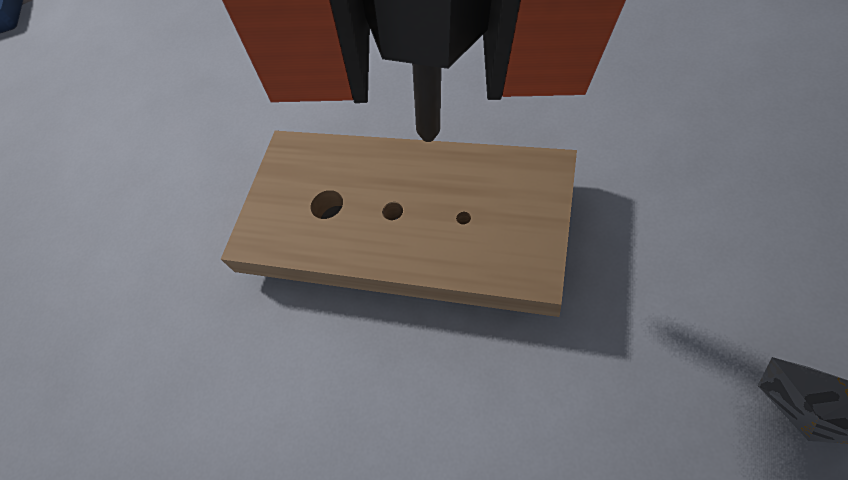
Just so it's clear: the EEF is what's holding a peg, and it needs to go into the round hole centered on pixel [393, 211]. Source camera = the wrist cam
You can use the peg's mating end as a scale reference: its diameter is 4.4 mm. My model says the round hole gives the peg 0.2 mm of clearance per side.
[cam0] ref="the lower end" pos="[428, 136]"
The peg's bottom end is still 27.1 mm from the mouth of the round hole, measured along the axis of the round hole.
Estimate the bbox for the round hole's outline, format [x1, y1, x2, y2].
[383, 202, 403, 219]

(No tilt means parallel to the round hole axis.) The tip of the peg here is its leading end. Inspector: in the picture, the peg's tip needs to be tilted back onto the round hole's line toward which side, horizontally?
Right

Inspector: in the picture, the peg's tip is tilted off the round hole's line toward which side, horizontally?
Left

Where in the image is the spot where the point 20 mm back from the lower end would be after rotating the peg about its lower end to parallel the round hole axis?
[408, 52]

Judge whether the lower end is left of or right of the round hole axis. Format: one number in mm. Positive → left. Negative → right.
-11.8

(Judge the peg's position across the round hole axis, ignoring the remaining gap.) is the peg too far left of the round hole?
no

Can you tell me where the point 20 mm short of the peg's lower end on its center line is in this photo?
[426, 64]

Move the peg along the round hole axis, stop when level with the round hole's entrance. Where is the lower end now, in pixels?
[446, 212]

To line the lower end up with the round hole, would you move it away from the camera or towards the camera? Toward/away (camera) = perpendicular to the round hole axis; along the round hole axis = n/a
Away

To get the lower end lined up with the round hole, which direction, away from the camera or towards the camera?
Away

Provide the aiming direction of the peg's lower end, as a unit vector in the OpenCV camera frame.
[0.02, 0.36, 0.93]

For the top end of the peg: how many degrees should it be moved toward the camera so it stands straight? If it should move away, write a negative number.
-10°
